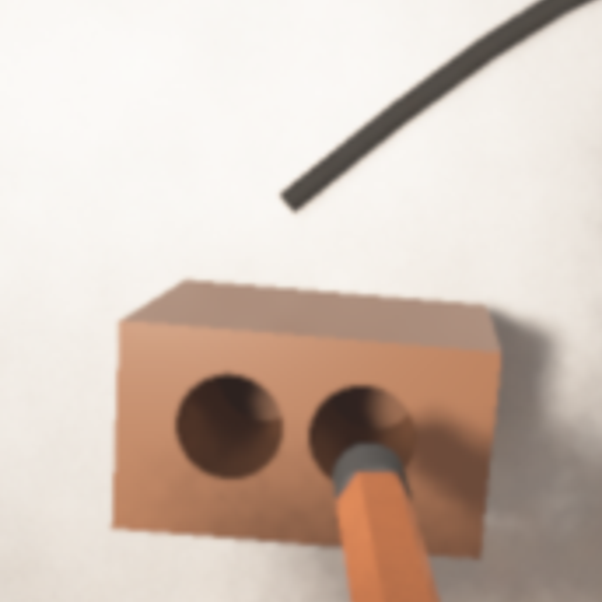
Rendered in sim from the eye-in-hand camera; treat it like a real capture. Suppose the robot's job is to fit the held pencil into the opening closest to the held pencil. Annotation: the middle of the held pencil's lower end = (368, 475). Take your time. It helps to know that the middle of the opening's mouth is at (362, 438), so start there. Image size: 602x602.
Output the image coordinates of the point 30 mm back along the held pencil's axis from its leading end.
(388, 568)
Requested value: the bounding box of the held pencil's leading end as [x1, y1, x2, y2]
[341, 449, 396, 501]
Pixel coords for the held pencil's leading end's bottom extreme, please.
(368, 501)
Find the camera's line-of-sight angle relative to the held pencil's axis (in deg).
18 deg
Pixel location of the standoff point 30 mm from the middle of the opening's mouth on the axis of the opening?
(351, 488)
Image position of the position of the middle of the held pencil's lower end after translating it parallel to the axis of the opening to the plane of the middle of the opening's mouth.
(378, 420)
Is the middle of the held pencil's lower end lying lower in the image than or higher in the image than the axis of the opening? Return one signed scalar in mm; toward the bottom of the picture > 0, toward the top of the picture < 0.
-2
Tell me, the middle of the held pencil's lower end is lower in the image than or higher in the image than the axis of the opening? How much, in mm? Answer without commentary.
Higher, 2 mm
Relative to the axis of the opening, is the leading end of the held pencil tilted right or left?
Left
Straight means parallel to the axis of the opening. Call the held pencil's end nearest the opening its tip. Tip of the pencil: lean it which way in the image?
Right
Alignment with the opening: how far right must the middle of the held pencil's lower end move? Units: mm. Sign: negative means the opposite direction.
-2
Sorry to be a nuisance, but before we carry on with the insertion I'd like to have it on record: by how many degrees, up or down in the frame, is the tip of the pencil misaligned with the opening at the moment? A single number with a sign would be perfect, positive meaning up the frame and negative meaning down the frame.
+5°
